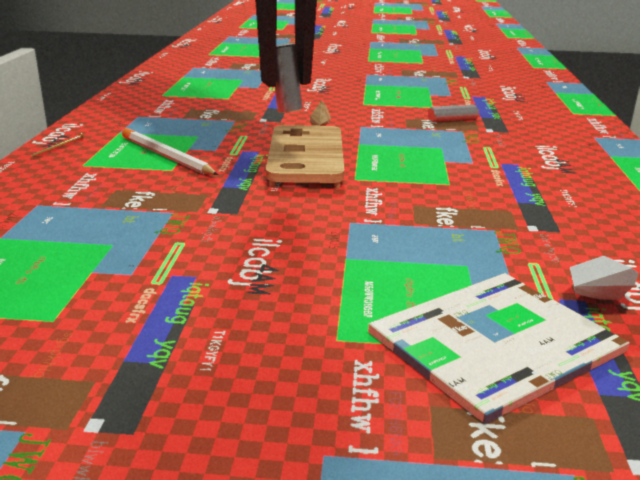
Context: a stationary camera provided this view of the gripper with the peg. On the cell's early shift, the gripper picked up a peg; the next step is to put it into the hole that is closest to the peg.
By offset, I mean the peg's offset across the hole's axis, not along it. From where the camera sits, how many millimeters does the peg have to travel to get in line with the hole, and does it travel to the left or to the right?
1.8 mm, to the right

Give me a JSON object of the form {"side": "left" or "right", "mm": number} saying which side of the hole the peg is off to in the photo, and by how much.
{"side": "left", "mm": 1.8}

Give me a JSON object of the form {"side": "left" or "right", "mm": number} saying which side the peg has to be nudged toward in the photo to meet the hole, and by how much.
{"side": "right", "mm": 1.8}

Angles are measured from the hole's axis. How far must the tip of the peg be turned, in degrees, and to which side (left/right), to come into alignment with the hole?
7 degrees, left

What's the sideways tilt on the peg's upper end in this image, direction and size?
Left, 7°

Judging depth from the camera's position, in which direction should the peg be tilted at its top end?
Toward the camera's position

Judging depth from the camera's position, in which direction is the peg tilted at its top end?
Away from the camera's position

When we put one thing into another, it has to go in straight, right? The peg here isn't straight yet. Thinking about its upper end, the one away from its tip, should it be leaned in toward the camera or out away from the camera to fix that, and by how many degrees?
In toward the camera, 5 degrees.
